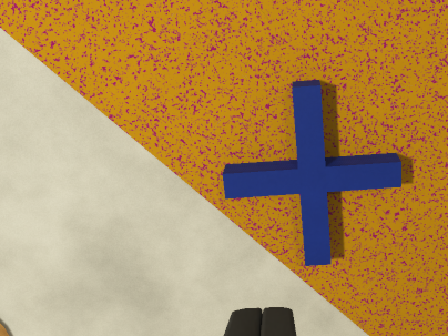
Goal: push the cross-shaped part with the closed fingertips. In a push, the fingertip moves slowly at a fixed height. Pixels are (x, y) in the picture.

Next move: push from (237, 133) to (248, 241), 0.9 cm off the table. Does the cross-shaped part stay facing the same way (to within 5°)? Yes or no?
No
